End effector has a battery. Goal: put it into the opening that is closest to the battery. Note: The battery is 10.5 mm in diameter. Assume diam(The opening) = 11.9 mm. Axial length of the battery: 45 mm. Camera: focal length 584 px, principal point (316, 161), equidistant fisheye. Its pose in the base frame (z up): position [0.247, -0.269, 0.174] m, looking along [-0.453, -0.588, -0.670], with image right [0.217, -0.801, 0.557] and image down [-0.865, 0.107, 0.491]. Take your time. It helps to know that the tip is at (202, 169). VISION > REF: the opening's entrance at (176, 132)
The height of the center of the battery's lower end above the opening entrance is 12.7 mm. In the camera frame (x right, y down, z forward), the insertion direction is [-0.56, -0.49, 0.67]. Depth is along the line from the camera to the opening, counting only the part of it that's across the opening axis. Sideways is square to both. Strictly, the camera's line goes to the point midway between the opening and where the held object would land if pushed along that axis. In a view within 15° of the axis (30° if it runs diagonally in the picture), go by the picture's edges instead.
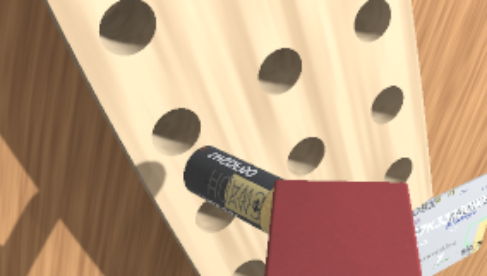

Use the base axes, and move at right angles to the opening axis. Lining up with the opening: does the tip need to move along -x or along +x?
+x
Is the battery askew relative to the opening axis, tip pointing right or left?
Left
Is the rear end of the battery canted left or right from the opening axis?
Right
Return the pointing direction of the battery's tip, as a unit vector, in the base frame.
[-0.15, 0.25, -0.96]
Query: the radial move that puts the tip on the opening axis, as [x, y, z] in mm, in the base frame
[2.1, 0.7, 0.0]
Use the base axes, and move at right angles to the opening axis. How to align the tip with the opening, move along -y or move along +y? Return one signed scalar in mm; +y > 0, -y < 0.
0.7
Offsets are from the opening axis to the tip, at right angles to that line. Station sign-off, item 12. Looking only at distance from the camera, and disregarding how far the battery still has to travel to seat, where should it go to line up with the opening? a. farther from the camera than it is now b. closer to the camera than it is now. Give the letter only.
b
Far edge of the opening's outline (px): (190, 148)
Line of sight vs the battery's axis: 46°
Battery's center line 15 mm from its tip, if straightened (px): (235, 209)
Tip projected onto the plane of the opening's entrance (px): (178, 140)
